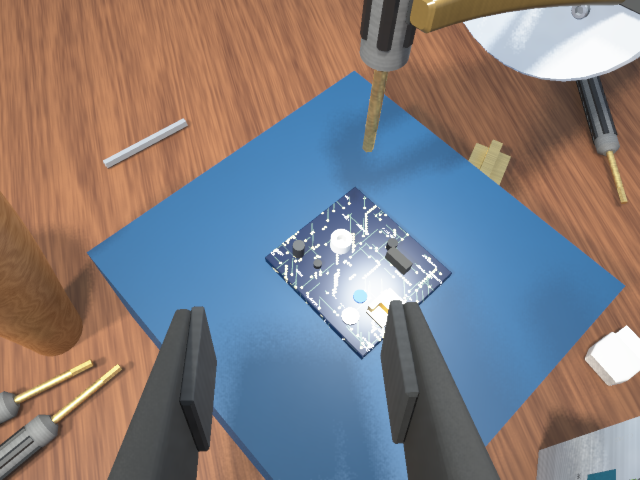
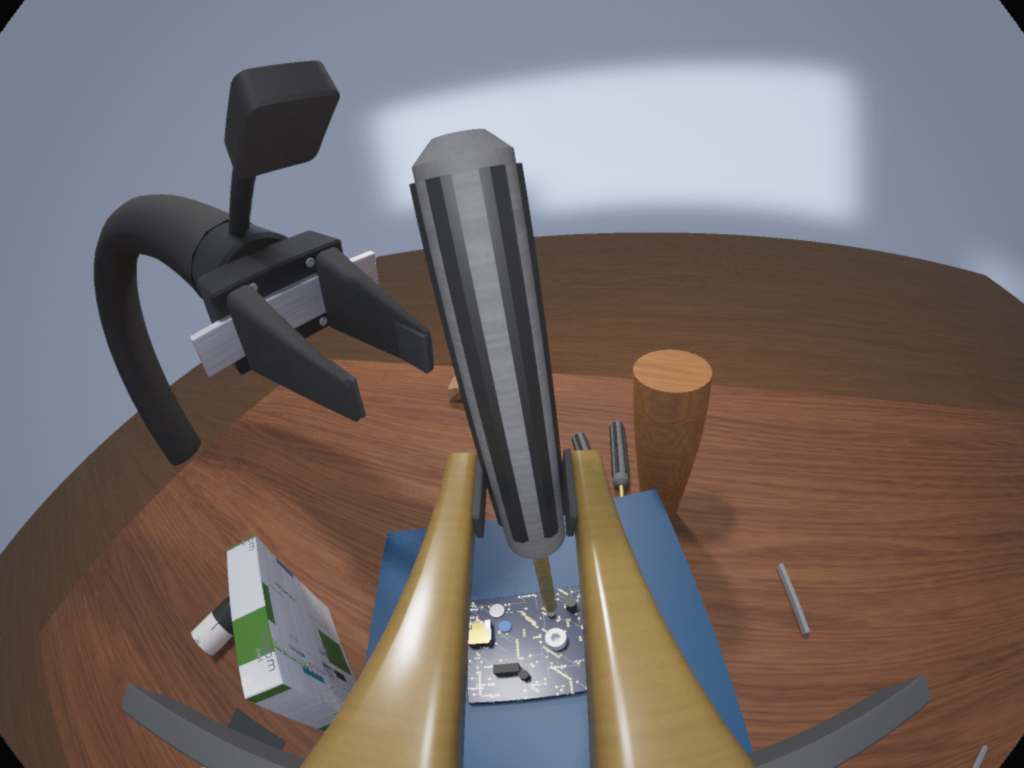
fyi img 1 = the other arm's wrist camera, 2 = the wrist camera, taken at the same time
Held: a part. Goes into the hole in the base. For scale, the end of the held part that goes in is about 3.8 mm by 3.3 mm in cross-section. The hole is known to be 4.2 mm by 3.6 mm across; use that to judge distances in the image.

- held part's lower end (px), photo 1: [367, 148]
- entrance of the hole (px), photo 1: [341, 238]
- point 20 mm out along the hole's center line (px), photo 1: [346, 212]
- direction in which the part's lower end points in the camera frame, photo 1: [-0.02, 0.48, 0.88]
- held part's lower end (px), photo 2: [550, 607]
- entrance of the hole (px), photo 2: [555, 637]
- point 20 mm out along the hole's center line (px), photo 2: [550, 620]
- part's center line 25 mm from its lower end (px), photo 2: [542, 567]
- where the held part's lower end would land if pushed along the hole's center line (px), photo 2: [562, 653]
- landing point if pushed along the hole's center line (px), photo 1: [352, 224]

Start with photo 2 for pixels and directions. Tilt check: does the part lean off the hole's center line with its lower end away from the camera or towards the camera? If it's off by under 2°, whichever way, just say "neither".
neither

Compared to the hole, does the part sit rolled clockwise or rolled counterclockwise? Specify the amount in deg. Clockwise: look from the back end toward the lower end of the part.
4.8° clockwise

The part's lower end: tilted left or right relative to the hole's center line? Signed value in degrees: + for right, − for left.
-1.2

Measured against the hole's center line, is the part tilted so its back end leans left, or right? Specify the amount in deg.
1.2° right

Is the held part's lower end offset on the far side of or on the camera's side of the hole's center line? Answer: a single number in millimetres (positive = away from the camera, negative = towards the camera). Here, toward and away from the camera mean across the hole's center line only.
-8.0

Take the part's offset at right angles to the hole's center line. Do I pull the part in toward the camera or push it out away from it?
Push it out away from the camera, 8.0 mm.
